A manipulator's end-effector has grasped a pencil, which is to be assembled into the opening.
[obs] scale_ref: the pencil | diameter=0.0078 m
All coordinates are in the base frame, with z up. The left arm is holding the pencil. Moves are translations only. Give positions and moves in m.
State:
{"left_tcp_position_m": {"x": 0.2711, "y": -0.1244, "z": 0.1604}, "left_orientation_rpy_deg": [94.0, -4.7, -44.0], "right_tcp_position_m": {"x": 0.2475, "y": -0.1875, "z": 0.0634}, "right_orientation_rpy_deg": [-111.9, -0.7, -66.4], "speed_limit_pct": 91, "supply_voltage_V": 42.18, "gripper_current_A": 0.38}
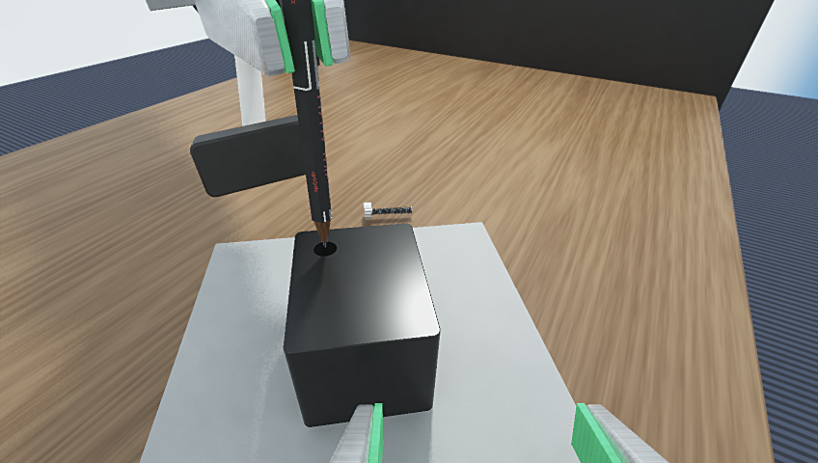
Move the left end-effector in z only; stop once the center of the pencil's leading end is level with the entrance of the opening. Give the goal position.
{"x": 0.2711, "y": -0.1244, "z": 0.1583}
